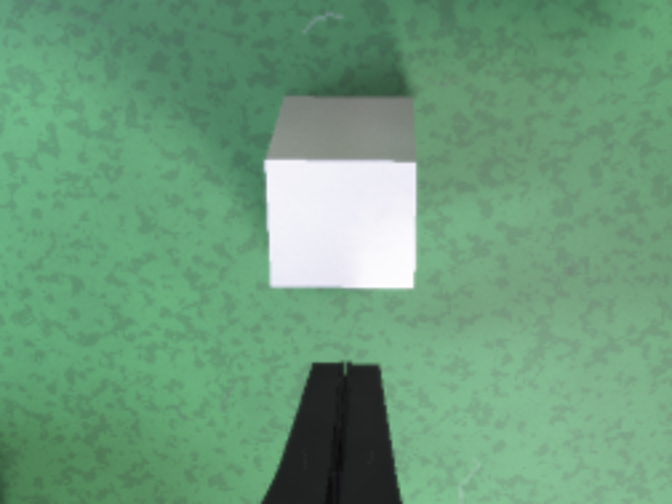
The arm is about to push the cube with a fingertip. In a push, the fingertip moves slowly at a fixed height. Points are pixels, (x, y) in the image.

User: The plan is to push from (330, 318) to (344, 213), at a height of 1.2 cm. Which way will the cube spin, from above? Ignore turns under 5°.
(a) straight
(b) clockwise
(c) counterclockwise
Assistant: a
